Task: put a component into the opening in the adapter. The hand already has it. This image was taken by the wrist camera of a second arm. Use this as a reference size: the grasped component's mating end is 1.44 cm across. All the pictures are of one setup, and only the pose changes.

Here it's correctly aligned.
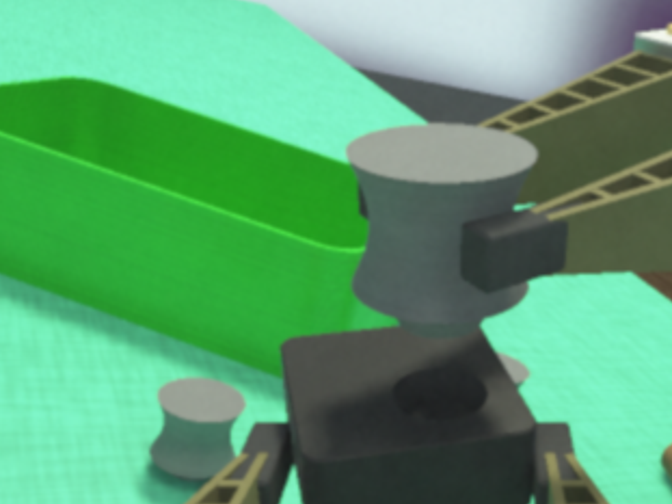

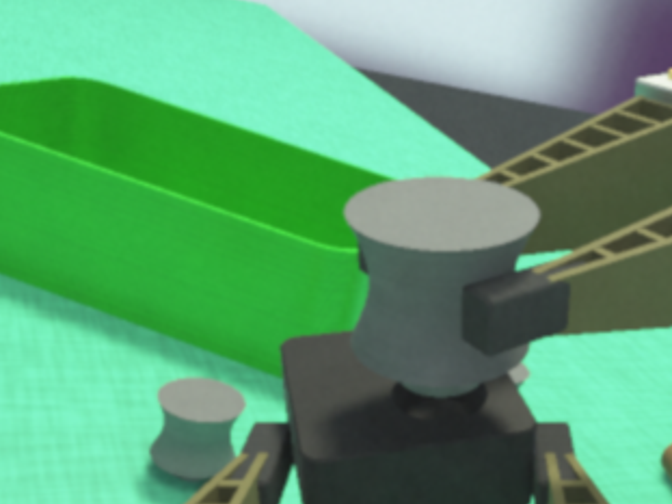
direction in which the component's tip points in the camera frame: [-0.03, 0.86, 0.50]

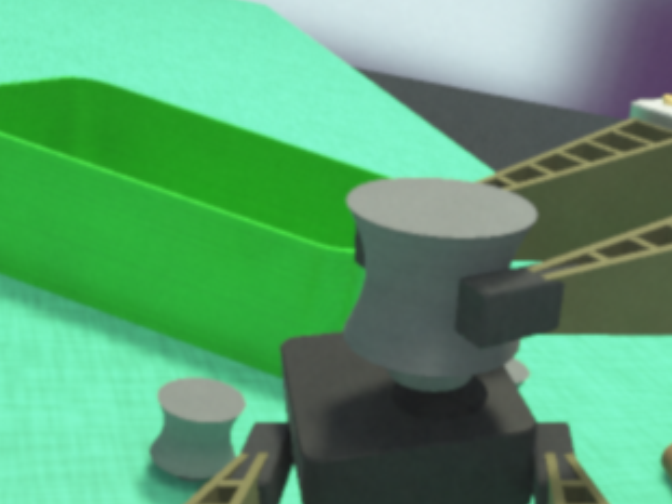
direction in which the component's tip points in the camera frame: [-0.09, 0.89, 0.44]

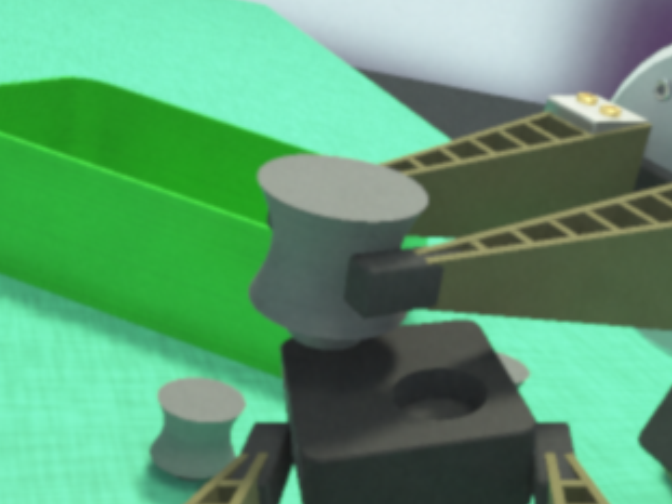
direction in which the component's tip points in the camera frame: [-0.20, 0.85, 0.48]
